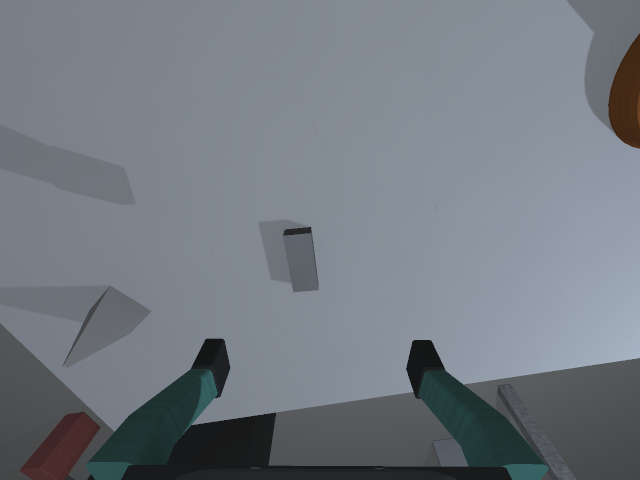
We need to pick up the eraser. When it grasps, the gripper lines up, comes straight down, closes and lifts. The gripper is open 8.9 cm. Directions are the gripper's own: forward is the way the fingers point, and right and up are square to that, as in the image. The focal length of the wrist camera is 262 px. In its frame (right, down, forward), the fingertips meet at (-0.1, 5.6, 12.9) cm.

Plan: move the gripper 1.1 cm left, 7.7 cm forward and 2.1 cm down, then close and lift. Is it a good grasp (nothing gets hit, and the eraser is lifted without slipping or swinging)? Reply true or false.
false

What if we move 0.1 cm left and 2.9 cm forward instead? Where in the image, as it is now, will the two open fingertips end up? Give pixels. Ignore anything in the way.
(241, 312) and (392, 313)

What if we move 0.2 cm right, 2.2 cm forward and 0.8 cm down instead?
(244, 331) and (397, 333)

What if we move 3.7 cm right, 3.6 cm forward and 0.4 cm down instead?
(306, 311) and (449, 312)

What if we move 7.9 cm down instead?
(246, 442) and (388, 442)
